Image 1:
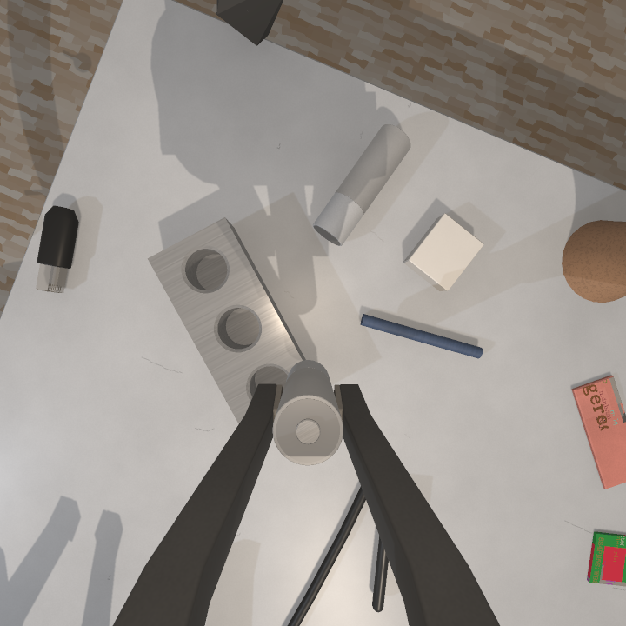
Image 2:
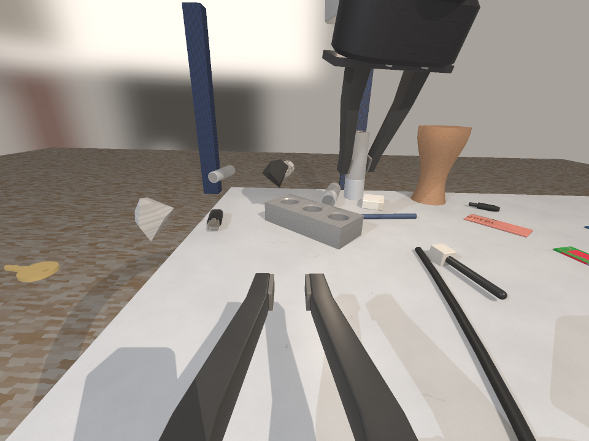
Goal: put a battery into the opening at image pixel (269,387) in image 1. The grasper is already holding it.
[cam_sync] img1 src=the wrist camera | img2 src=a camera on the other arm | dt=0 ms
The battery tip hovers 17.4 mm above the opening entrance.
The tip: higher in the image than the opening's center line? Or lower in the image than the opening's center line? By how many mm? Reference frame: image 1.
Higher, 7.3 mm

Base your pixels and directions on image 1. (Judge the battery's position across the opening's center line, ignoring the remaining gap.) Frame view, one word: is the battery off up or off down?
up

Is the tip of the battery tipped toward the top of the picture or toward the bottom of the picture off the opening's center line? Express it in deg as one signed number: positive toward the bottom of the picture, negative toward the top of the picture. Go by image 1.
0

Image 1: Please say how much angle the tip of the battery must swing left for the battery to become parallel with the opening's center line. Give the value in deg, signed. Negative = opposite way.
1
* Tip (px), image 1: x=308, y=380
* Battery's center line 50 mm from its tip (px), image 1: x=308, y=410
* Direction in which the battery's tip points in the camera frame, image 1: [-0.01, -0.01, 1.00]
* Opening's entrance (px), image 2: x=338, y=216
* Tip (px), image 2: x=353, y=197
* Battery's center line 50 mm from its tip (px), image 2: x=357, y=152
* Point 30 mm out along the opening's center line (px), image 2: x=341, y=189
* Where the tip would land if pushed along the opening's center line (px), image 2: x=351, y=211
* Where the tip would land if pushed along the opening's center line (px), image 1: x=307, y=373

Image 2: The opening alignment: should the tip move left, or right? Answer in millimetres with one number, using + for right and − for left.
-13.7

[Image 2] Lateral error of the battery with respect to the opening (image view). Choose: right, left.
Right
